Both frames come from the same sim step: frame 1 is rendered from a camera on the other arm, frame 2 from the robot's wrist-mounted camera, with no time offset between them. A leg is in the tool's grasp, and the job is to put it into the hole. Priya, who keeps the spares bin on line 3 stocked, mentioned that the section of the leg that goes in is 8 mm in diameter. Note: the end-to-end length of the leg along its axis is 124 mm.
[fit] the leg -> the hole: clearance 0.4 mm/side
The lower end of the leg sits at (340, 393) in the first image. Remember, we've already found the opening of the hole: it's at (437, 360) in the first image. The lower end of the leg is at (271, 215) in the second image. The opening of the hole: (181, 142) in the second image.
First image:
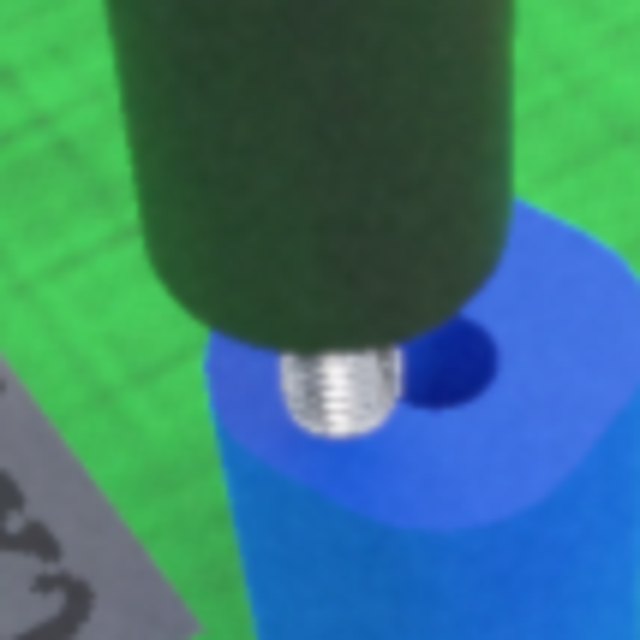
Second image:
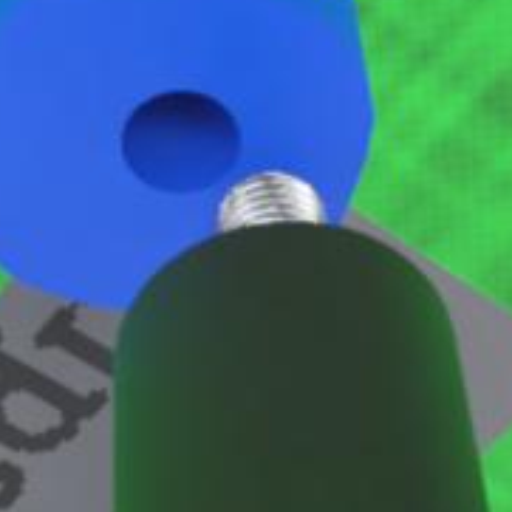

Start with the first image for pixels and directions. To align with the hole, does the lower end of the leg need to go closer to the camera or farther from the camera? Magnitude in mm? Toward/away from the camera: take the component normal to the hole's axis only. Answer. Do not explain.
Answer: 4.1 mm farther

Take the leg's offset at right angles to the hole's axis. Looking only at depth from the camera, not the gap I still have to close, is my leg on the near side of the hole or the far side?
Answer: It's on the near side.

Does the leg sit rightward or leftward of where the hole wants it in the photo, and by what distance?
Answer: Leftward, 6.9 mm

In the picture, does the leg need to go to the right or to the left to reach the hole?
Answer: It needs to go to the right.
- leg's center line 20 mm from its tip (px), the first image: (326, 203)
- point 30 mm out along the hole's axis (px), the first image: (416, 66)
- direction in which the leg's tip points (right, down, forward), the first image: [-0.02, 0.60, 0.80]
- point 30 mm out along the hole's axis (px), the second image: (195, 394)
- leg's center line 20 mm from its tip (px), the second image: (286, 373)
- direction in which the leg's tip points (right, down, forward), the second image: [-0.04, -0.62, 0.78]
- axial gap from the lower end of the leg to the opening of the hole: 2.8 mm
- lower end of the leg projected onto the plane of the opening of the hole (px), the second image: (268, 195)
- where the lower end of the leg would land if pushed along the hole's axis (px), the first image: (343, 416)
